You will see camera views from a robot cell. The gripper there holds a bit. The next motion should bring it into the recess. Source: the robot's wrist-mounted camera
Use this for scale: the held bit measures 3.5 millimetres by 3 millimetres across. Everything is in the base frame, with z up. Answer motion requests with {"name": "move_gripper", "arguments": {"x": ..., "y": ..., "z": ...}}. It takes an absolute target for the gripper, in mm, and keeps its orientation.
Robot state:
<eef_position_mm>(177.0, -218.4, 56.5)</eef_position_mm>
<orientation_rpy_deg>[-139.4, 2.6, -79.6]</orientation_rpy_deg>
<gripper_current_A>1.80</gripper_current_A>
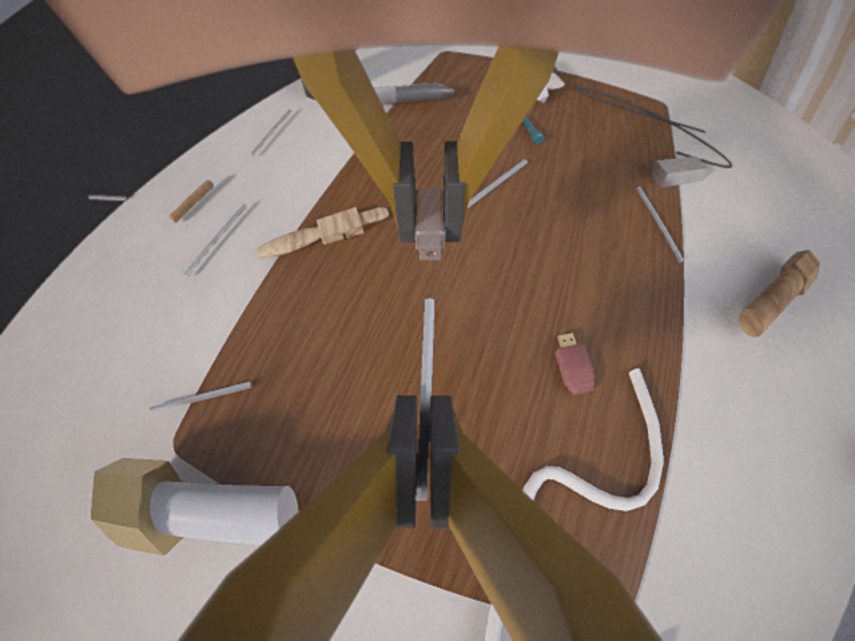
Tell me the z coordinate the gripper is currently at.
56.5
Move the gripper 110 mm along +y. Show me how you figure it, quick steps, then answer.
Now at (177.0, -218.4, 56.5)
Move by (0.0, 110.0, 0.0)
x: 177.0 + 0.0 = 177.0
y: -218.4 + 110.0 = -108.4
z: 56.5 + 0.0 = 56.5
=> {"name": "move_gripper", "arguments": {"x": 177.0, "y": -108.4, "z": 56.5}}
